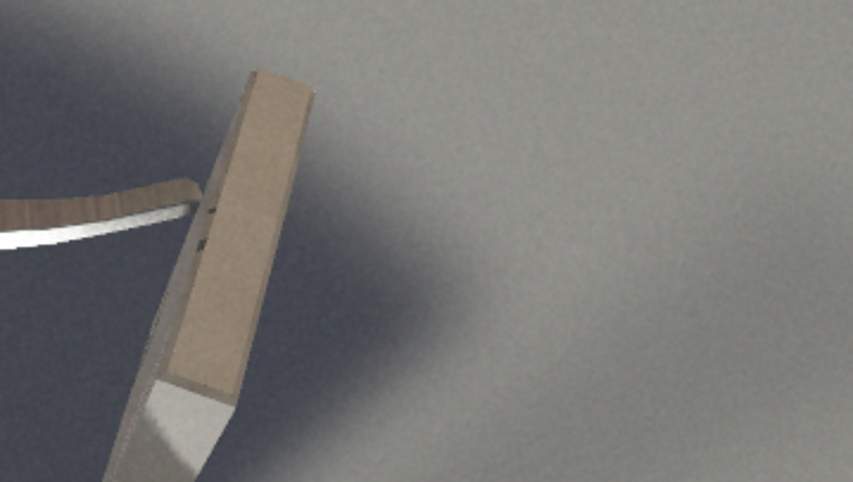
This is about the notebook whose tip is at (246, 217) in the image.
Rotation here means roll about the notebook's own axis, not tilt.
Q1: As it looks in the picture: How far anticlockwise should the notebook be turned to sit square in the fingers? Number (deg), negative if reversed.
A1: +23
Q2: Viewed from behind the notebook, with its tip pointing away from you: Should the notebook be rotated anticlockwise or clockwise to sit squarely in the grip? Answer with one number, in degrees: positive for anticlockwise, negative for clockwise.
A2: -23
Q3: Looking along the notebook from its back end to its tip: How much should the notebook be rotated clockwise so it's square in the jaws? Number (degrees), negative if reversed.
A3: +23
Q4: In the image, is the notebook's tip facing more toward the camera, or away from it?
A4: Toward
